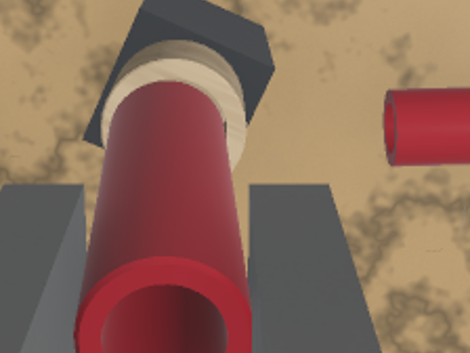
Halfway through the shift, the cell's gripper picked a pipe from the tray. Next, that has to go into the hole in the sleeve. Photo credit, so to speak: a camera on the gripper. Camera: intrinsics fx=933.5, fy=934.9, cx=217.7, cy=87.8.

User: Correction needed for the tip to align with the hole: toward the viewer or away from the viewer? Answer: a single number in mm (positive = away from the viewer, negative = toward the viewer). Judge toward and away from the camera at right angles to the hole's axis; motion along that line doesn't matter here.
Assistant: 4.0
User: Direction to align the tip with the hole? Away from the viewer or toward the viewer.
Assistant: Away
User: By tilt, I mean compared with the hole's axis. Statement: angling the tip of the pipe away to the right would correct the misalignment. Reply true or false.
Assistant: true
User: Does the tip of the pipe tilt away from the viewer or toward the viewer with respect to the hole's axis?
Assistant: Toward
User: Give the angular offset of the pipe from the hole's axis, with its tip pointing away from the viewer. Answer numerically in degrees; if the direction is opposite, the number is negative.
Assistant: -4
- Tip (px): (167, 135)
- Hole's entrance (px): (173, 130)
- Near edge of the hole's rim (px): (182, 79)
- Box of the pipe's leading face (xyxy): [109, 80, 224, 188]
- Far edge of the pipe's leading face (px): (157, 188)
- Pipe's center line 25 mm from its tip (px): (166, 192)
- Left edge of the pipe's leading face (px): (109, 127)
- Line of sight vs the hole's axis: 16 deg
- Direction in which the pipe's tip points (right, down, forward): [-0.05, -0.32, 0.95]
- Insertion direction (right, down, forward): [0.00, -0.24, 0.97]
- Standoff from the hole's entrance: 17.2 mm
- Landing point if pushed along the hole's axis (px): (171, 111)
